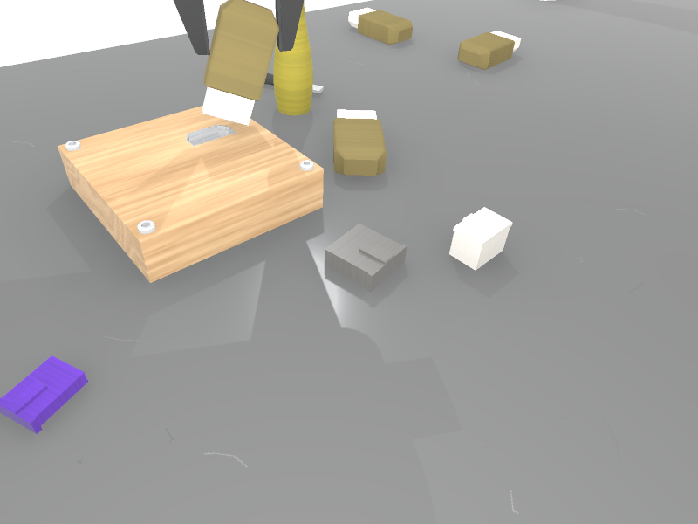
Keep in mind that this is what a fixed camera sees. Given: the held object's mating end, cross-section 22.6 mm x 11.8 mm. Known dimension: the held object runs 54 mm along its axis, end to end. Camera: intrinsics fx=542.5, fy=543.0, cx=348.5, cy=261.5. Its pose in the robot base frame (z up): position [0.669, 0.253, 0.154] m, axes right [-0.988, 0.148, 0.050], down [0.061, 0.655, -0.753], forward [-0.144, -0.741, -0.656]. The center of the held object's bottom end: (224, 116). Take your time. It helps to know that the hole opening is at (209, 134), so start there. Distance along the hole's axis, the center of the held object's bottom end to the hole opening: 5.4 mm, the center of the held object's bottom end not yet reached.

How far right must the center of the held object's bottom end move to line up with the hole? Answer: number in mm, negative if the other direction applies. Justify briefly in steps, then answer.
Bottom at (224, 116), hole at (209, 134)
Gap along the axis ≈ 5.4 mm
Pushed straight in, it lands at (225, 126)
Its miss has a component of 17.7 px right
Scale that way ≈ 2.03 px/mm
Offset = 17.7 / 2.03 = 8.7 mm
Final answer: -8.7
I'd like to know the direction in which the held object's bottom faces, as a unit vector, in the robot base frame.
[0.32, 0.20, -0.93]
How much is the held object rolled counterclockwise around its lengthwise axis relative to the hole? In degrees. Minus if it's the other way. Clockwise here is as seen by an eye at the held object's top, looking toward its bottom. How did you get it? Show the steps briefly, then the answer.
Across its bottom, its midline runs from (202, 110) to (246, 122)
Matched to the hole, that would run from (205, 113) to (243, 118)
So it's rolled about 27° clockwise
Final answer: -27
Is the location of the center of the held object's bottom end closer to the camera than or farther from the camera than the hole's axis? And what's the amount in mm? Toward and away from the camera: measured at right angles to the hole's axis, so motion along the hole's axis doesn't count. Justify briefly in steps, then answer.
Bottom at (224, 116), hole at (209, 134)
Gap along the axis ≈ 5.4 mm
Pushed straight in, it lands at (225, 126)
Its miss has a component of 6.7 px farther from the camera
Scale that way ≈ 0.94 px/mm
Offset = 6.7 / 0.94 = 7.1 mm
Final answer: farther, 7.1 mm
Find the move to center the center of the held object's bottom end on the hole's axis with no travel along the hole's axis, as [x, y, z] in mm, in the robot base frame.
[8.1, 7.8, 0.0]
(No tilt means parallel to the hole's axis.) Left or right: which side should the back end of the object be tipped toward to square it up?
Left
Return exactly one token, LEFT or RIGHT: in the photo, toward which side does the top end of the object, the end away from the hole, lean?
RIGHT
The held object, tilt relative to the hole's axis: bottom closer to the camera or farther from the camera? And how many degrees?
closer, 10°
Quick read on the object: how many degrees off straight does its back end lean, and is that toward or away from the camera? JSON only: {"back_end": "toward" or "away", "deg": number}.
{"back_end": "away", "deg": 10}
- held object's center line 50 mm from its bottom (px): (250, 13)
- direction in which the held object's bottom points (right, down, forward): [-0.34, 0.85, 0.41]
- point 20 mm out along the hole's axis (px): (204, 95)
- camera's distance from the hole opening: 28.6 cm
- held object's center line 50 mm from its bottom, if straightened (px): (213, 11)
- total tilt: 22°
